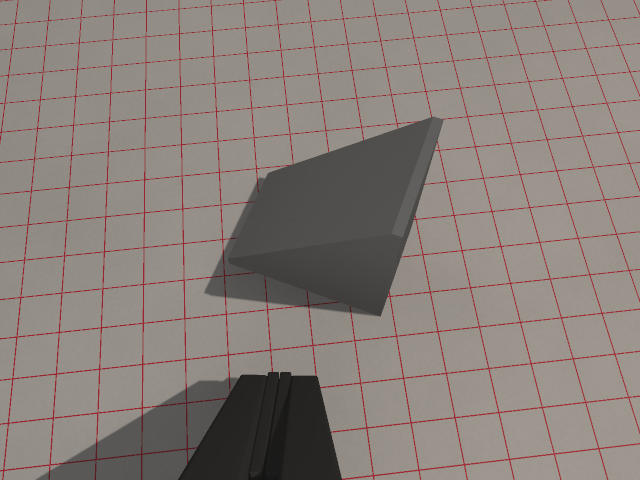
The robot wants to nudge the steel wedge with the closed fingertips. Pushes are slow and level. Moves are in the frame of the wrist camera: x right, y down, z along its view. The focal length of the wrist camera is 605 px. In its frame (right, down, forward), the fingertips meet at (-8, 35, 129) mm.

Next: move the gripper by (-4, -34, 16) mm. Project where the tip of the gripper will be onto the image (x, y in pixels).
(269, 242)

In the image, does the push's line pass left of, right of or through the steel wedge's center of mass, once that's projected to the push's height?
Left of it

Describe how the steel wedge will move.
It slides, and turns clockwise by about 35° (seen from above).
